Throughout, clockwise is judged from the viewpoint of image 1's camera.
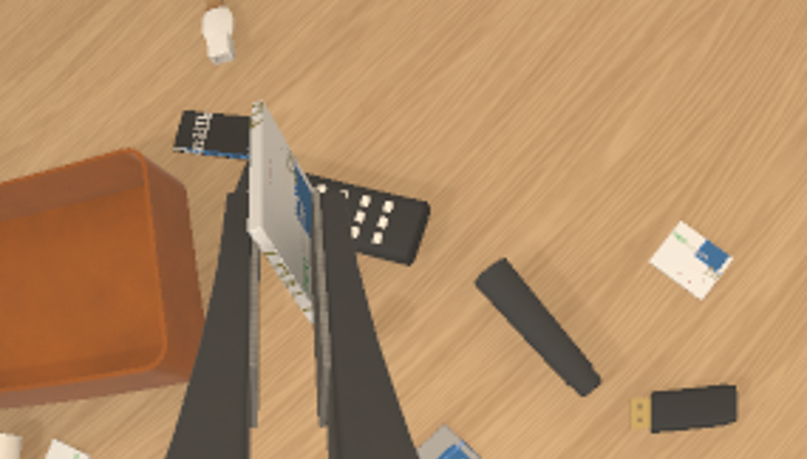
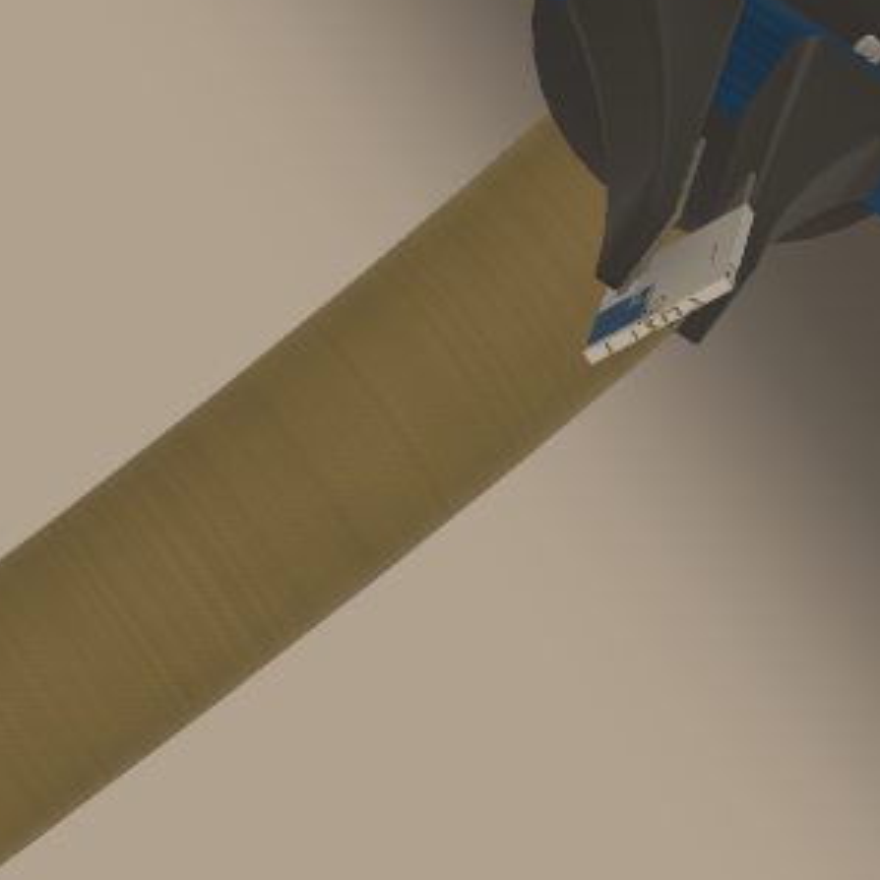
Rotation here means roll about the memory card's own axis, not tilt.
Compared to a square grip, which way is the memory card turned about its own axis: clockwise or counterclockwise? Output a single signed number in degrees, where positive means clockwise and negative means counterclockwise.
-24
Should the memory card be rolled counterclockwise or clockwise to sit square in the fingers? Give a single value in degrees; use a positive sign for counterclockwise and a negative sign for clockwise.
-24
